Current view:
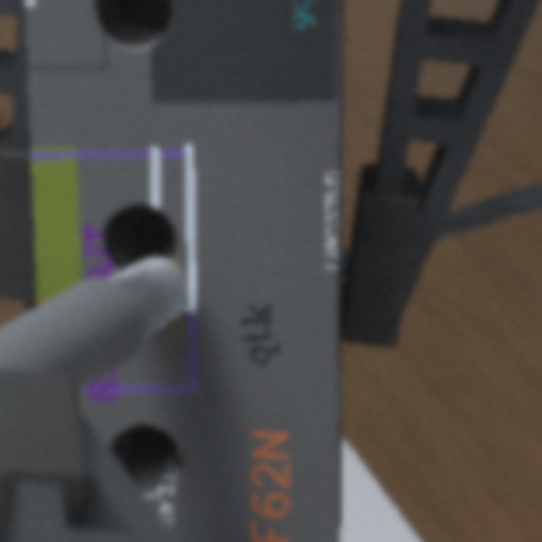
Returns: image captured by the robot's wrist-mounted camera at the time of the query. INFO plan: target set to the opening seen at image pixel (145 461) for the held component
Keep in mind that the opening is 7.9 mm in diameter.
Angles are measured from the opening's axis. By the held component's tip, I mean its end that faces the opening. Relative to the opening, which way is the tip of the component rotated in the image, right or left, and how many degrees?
Right, 13 degrees

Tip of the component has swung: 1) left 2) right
2

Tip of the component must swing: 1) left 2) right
1

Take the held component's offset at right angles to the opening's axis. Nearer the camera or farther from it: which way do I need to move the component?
Farther from it.
